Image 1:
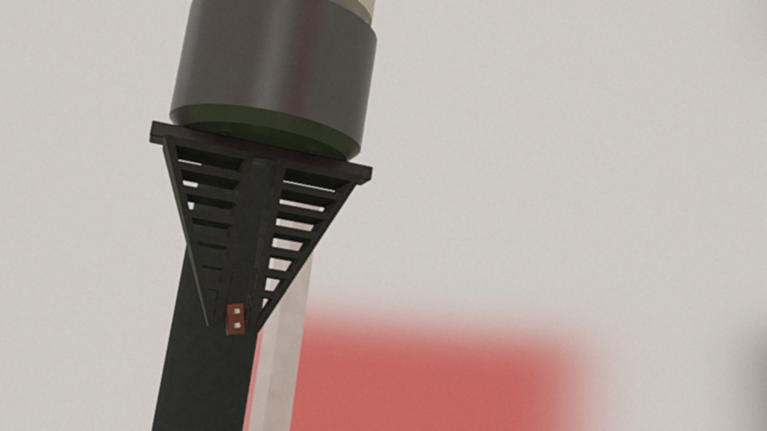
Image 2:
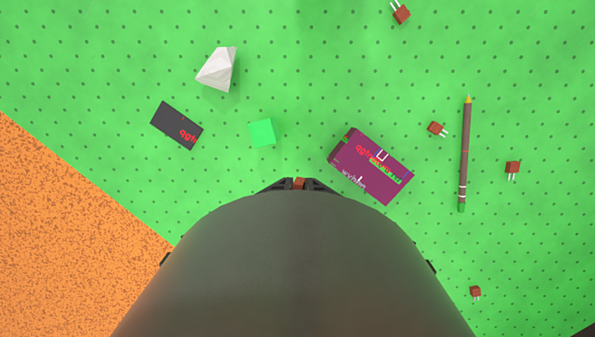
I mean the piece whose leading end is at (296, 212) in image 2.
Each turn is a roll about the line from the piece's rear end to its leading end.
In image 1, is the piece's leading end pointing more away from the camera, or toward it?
toward
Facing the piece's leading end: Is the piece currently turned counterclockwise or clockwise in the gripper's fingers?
counterclockwise
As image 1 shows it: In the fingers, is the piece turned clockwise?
no
